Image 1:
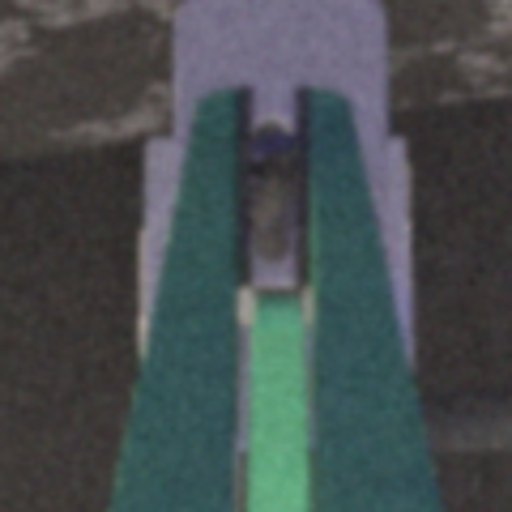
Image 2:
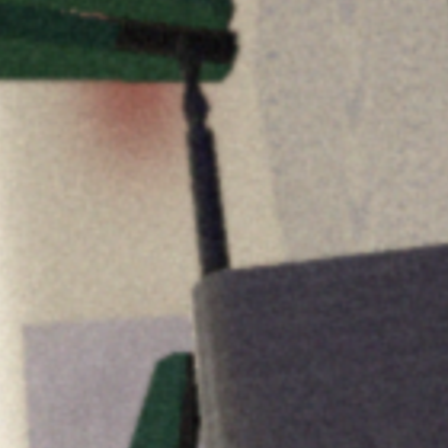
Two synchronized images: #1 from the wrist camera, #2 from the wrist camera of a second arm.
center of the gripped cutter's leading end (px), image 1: [272, 247]
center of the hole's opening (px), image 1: [271, 136]
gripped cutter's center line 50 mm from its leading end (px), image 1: [273, 151]
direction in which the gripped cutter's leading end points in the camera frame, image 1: [-0.02, 0.18, 0.98]
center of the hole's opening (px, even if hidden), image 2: [352, 330]
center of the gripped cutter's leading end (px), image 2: [216, 277]
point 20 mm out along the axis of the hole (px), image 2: [329, 202]
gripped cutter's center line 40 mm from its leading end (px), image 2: [189, 49]
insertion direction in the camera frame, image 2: [0.16, 0.85, -0.49]
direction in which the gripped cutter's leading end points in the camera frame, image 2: [0.16, 0.86, -0.49]
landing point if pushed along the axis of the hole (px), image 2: [224, 346]
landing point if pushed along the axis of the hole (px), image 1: [272, 260]
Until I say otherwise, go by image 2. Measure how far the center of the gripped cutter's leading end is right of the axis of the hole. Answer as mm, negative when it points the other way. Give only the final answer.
-15.1
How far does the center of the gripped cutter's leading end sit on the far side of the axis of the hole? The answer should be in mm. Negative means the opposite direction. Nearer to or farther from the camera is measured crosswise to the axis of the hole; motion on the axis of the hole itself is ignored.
-0.6
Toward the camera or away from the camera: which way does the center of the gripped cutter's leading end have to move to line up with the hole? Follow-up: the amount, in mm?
away, 0.6 mm
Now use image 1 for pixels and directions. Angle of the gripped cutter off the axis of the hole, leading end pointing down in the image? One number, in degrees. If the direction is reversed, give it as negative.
0
